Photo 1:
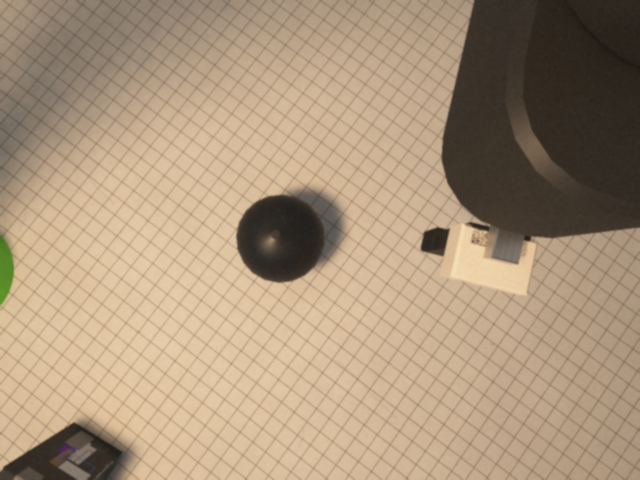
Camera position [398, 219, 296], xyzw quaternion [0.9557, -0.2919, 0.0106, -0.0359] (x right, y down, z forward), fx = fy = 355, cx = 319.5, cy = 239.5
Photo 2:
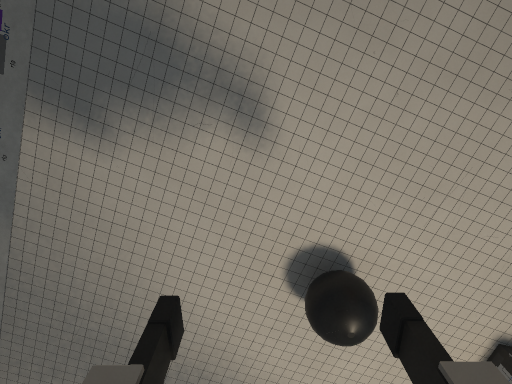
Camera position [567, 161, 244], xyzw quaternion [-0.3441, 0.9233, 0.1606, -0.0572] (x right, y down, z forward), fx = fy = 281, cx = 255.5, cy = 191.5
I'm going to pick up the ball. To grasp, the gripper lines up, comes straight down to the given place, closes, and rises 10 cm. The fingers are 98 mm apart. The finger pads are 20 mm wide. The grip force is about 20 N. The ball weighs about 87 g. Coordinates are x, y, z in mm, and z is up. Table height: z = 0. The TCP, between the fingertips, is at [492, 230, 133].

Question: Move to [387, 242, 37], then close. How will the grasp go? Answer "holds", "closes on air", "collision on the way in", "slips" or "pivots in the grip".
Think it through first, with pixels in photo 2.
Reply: Open fingertips: [294, 303] and [403, 301]
Their height above the table: 37 mm
Way in: clear.
The fingers overlap it by 28 mm from their tips.
Width at the pads: 63 mm
Once gripped, the pads press on it about 10° from head-on.
Weight: about 87 g
Center of mass: [340, 306], 9 mm horizontally from the middle of where it's gripped
The pads can hold that.
Answer: holds
